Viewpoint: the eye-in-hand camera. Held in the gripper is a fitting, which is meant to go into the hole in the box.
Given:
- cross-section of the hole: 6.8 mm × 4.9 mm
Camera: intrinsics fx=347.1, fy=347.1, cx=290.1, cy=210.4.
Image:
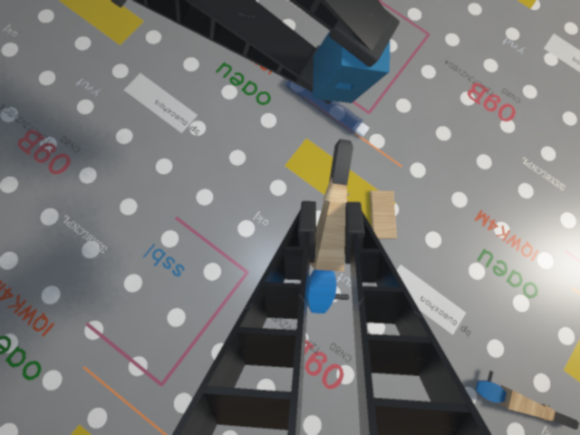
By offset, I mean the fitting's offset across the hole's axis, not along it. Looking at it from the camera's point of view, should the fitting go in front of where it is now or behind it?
front

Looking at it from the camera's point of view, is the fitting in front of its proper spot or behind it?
behind

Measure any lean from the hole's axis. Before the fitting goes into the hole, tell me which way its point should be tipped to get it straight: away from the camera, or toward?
Away

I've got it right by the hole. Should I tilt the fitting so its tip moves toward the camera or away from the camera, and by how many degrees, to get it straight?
Tip away from the camera, 8°

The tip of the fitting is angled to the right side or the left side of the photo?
It is angled to the right side.

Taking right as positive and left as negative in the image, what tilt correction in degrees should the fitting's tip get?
-8°

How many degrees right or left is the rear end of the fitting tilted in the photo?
8° left.
